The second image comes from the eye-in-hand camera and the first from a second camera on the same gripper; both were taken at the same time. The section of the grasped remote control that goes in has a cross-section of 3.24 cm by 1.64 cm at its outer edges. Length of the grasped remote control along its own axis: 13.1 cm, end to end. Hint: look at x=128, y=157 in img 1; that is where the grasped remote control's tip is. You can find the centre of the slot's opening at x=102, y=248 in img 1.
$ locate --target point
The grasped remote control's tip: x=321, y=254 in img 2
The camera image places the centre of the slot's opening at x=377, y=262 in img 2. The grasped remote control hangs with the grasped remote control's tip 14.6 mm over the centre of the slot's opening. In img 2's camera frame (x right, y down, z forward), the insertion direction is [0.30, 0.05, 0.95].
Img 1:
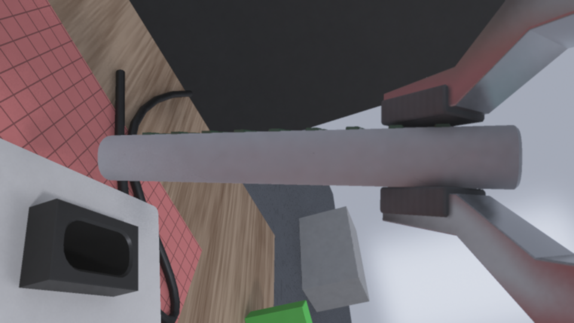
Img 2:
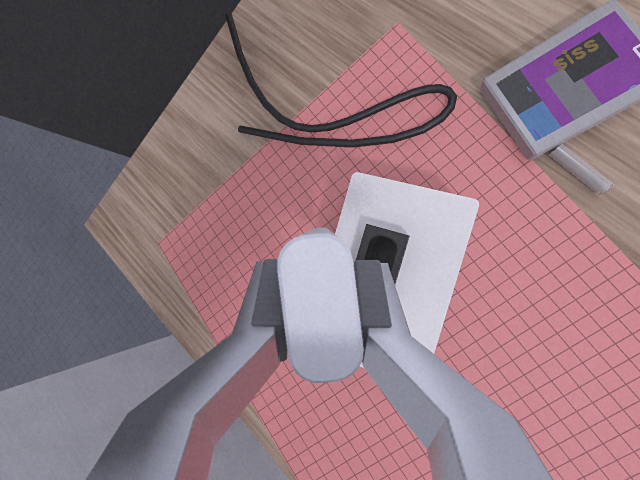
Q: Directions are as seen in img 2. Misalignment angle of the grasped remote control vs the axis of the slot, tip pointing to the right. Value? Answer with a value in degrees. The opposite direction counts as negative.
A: -17
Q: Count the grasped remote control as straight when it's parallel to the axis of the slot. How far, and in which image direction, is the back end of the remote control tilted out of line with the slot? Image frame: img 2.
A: 17° to the right
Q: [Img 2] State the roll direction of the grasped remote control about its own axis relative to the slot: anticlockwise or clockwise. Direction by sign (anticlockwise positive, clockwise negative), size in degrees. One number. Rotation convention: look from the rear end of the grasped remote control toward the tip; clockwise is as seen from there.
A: +23
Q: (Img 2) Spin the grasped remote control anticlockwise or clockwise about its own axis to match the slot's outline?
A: clockwise
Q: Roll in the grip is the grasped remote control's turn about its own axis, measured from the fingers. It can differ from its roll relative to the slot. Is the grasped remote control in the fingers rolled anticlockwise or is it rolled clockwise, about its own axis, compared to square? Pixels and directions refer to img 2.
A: anticlockwise
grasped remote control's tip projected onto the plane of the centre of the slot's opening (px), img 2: x=328, y=254
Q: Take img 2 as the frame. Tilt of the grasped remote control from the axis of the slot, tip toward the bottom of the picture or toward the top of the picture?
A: up
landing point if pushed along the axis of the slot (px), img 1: x=97, y=167
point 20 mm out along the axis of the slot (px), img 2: x=372, y=263
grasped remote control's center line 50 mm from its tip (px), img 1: x=245, y=157
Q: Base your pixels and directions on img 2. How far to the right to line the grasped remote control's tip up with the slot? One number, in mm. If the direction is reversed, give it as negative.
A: +32
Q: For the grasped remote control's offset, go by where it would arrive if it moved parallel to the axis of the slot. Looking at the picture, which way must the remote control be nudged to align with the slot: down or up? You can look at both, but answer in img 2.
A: Down
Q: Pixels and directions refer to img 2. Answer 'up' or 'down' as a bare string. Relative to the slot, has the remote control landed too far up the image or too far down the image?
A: up
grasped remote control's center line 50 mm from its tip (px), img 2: x=321, y=264
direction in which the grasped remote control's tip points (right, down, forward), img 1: [-0.94, 0.00, 0.34]
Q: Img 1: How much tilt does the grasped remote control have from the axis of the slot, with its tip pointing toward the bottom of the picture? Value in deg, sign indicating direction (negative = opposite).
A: -15
